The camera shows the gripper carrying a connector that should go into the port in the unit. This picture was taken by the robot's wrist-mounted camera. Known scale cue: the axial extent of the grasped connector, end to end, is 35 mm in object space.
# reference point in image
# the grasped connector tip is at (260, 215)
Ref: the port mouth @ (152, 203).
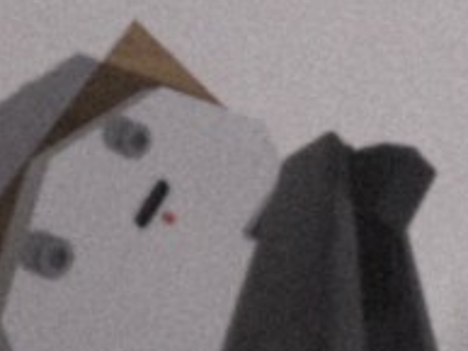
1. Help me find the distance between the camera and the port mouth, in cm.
17.5 cm
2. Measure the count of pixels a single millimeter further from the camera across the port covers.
5.1
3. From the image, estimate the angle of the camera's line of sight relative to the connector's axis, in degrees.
30.1°
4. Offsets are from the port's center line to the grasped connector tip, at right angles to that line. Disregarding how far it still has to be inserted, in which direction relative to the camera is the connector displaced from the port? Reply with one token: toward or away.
toward
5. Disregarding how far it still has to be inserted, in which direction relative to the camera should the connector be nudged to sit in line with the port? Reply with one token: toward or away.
away
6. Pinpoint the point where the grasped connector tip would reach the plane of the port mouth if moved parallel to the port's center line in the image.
(139, 216)
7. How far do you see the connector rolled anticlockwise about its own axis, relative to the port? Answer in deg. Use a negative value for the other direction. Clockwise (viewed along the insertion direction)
-6.0
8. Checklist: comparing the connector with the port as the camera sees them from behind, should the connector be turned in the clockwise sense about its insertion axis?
No
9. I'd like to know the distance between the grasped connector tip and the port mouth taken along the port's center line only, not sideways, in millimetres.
35 mm
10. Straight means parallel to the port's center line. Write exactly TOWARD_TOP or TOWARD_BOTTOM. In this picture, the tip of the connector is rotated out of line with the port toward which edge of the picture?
TOWARD_BOTTOM
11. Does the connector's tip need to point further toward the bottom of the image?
No
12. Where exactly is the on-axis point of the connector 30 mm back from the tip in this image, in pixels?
(383, 194)
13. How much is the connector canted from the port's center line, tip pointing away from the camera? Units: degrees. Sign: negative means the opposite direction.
6.4
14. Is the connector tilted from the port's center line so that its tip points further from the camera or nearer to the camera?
further
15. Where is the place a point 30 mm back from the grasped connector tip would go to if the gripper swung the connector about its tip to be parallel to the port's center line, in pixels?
(405, 214)
